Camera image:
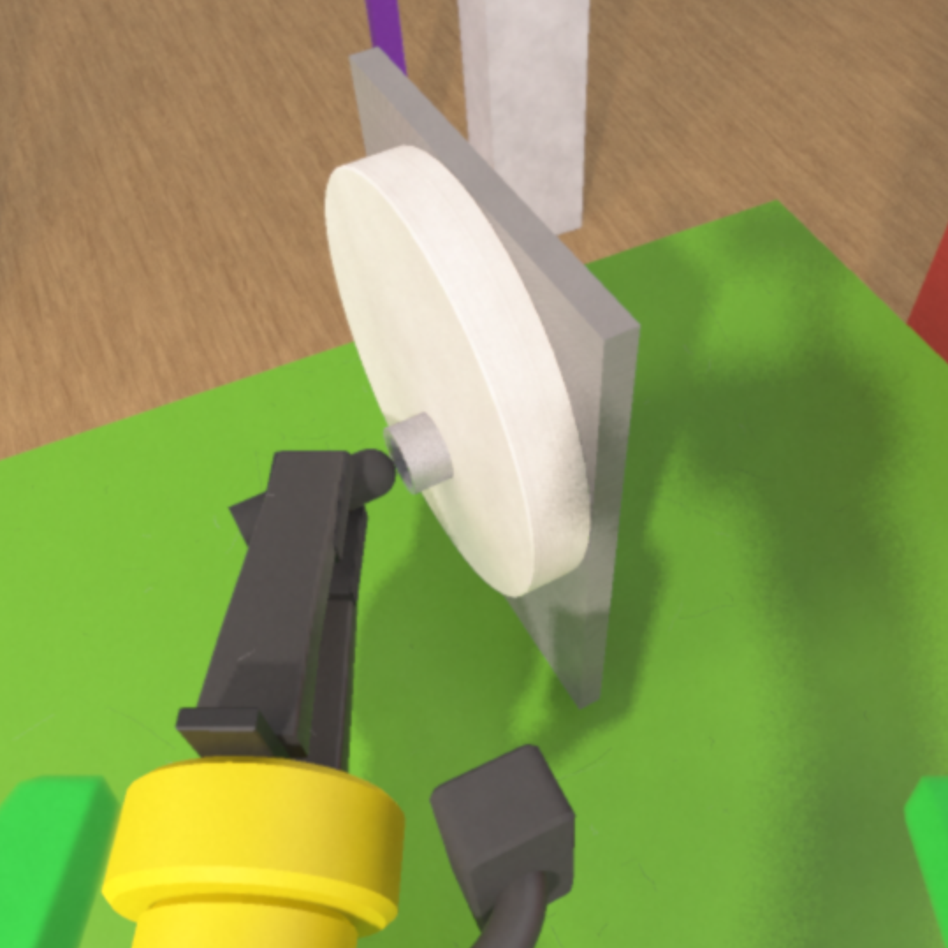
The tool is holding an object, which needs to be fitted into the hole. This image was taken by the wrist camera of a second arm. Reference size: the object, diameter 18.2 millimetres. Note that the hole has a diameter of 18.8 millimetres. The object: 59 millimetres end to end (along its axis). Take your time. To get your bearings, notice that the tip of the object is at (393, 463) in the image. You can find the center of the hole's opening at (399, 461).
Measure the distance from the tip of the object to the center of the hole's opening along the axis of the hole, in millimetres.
2.1 mm
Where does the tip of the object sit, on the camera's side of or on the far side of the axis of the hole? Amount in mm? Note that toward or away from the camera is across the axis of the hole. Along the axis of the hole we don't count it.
Can't tell exactly from this view: probably between 5.0 mm to the camera's side and 10.0 mm to the far side. I'd look again from closer, or from another side.
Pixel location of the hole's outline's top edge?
(388, 437)
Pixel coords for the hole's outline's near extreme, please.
(403, 459)
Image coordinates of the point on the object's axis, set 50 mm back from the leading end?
(263, 520)
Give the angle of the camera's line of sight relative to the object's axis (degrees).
80 degrees
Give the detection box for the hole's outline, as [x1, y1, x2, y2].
[387, 437, 410, 485]
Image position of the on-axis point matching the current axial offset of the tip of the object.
(394, 464)
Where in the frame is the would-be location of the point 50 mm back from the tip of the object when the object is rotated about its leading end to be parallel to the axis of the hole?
(263, 520)
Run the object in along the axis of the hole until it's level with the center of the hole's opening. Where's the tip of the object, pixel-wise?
(398, 461)
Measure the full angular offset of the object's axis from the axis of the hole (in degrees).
0 degrees
